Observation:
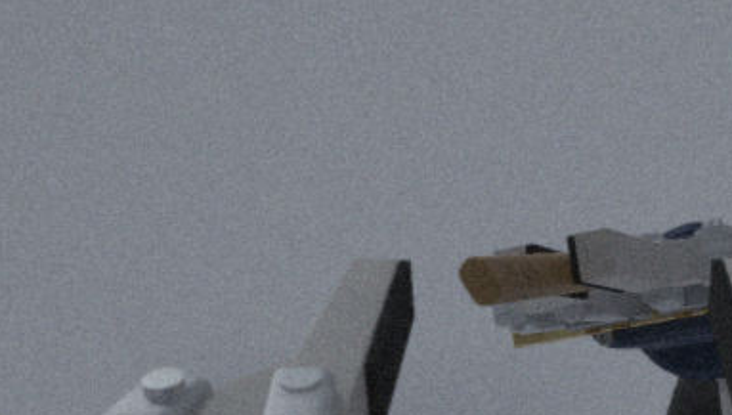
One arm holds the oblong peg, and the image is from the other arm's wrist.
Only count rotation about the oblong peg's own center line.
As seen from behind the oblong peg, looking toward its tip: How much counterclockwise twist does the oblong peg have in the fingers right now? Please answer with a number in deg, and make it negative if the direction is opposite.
-23
